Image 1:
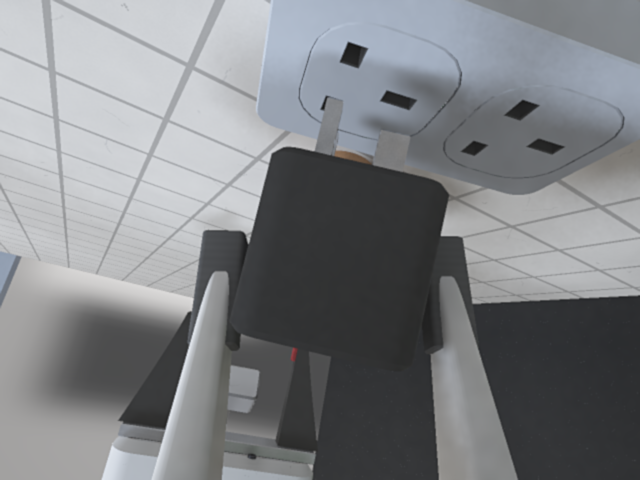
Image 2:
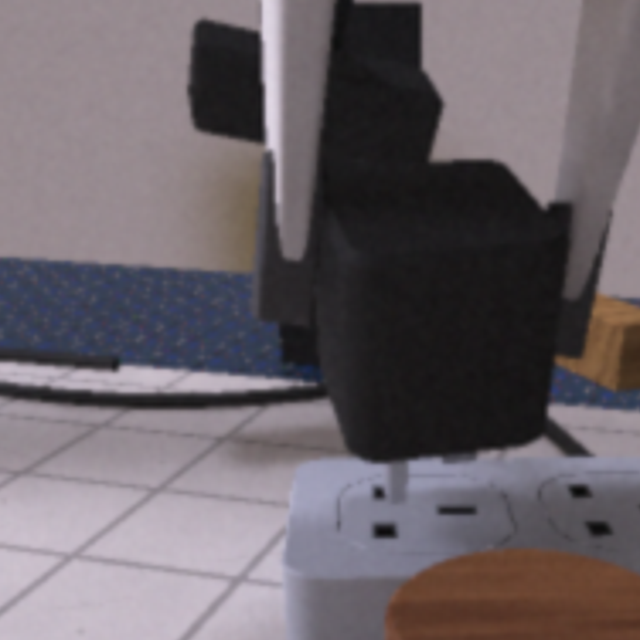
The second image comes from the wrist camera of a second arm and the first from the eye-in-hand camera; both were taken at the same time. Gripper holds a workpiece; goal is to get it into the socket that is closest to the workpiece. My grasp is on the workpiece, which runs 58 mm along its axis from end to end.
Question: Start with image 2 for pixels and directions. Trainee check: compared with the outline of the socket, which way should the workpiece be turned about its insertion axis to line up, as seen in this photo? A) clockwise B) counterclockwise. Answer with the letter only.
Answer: A
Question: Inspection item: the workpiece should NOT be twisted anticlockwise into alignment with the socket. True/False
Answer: True
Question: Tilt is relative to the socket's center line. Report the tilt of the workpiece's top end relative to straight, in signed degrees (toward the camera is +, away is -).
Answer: +13.3°
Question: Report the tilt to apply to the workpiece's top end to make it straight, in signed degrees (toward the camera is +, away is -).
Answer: -13.3°
